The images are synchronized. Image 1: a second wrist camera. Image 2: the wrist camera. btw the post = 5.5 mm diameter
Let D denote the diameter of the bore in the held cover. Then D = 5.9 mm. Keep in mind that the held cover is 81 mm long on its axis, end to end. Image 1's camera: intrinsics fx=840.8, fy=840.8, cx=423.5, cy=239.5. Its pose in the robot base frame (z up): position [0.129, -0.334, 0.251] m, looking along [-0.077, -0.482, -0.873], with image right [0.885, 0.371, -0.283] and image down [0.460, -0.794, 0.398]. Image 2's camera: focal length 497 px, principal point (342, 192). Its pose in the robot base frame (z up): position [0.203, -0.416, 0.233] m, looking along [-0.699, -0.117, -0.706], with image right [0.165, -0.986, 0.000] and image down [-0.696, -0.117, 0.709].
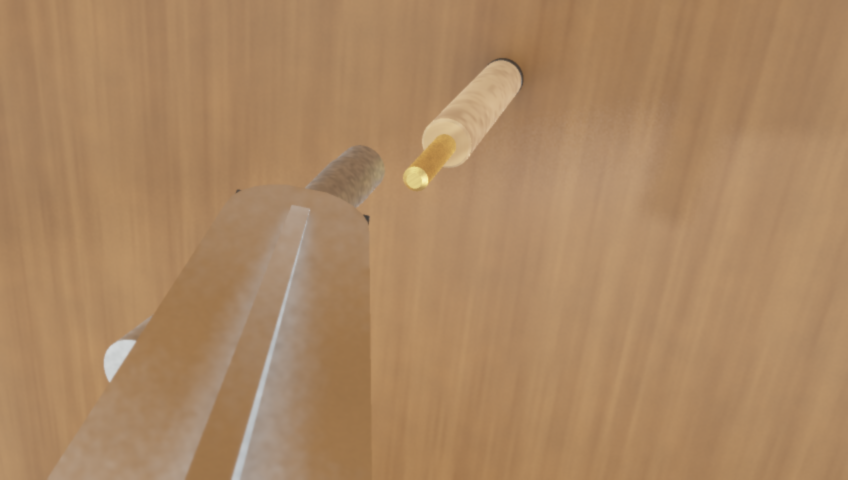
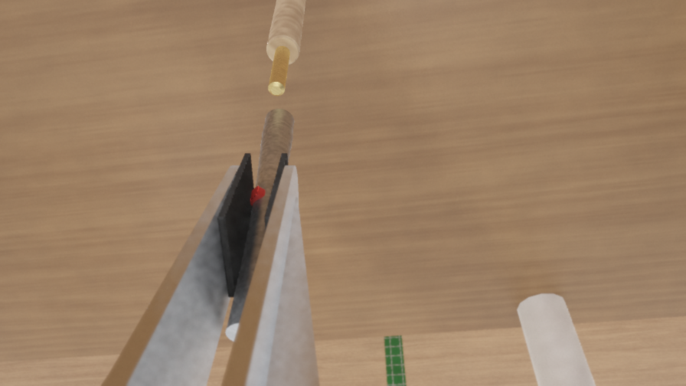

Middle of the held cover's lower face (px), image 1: (362, 167)
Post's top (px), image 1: (414, 180)
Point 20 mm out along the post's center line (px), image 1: (383, 216)
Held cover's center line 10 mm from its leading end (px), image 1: (345, 183)
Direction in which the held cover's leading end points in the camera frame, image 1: [0.28, -0.40, 0.87]
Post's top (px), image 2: (276, 90)
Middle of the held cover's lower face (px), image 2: (279, 120)
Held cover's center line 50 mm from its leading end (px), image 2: (263, 230)
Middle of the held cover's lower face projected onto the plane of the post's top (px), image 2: (280, 118)
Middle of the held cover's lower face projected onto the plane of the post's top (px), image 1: (364, 165)
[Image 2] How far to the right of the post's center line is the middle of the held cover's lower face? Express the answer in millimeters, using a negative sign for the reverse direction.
3
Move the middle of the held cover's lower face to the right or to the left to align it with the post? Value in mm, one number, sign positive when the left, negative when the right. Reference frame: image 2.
3
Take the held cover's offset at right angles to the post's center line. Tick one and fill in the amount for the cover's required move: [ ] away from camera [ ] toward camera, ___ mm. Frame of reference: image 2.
Toward camera, 11 mm
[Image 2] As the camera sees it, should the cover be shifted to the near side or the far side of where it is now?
the near side
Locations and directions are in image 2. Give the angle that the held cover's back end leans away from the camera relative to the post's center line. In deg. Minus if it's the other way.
0
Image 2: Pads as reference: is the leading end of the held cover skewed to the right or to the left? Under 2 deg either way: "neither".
neither
